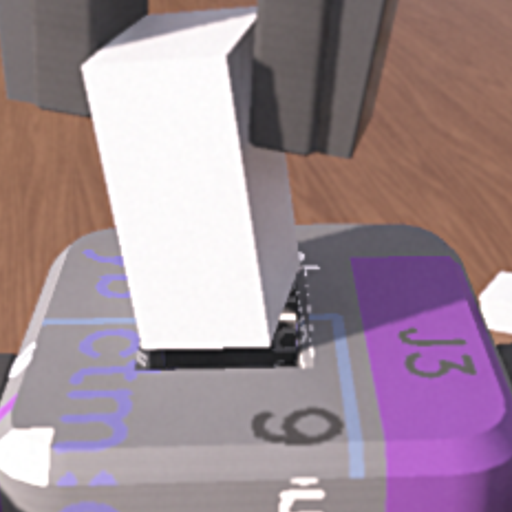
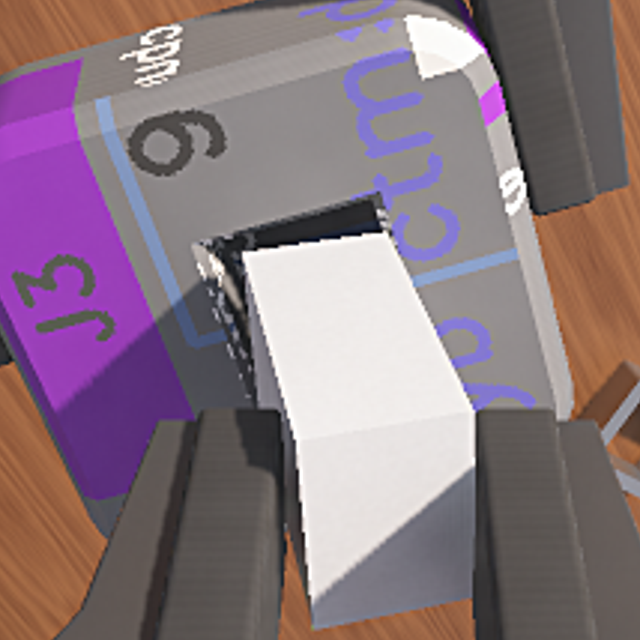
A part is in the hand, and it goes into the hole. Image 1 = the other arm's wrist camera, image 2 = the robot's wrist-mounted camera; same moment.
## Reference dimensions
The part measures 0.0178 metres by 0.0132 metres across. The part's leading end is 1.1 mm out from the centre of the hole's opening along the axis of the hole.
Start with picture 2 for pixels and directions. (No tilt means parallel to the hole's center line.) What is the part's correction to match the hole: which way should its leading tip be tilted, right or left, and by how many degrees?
Right, 7 degrees
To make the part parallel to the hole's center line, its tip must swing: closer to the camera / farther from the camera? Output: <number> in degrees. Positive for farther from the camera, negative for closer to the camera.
-1
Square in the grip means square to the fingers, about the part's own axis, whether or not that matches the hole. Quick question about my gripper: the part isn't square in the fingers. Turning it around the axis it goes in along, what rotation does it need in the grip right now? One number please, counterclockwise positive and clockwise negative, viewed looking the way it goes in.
-3°
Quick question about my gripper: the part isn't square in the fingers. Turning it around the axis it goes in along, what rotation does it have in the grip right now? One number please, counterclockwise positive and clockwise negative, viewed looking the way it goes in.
3°
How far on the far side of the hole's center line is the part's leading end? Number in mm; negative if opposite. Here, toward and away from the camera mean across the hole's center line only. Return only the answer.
0
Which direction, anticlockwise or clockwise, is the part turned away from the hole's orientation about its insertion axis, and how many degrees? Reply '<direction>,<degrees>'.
clockwise,12
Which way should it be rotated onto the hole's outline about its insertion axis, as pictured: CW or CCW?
CCW
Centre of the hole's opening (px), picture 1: x=226, y=313
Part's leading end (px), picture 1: x=226, y=303
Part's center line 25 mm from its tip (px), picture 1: x=187, y=80
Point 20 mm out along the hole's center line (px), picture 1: x=221, y=138
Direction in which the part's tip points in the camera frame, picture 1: [0.11, 0.90, 0.42]
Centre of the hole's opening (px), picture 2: x=320, y=318
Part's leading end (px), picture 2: x=322, y=326
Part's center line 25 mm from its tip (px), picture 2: x=378, y=486
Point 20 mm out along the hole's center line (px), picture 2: x=333, y=448
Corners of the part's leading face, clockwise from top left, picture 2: x=242, y=252, x=386, y=231, x=395, y=395, x=259, y=418
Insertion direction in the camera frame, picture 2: [-0.14, -0.48, 0.87]
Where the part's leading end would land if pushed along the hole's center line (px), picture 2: x=321, y=320
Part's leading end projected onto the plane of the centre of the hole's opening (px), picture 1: x=226, y=312
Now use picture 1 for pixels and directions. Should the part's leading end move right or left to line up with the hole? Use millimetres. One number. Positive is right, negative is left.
0
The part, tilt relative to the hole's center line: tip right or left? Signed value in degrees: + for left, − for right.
-7
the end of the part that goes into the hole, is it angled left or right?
right
